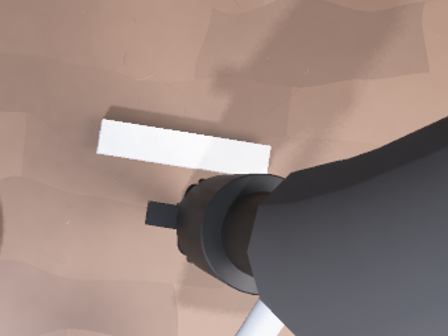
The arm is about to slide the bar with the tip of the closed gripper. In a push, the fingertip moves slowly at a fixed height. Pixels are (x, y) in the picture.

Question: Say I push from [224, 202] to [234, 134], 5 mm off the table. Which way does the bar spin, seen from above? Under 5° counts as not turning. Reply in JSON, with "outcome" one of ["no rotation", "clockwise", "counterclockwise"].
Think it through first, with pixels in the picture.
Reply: In the picture, it goes mostly up.
The center of mass is at [182, 149].
The push's line passes right of the center of mass.
Pushing up, right of the center of mass, turns it counterclockwise.
Answer: {"outcome": "counterclockwise"}
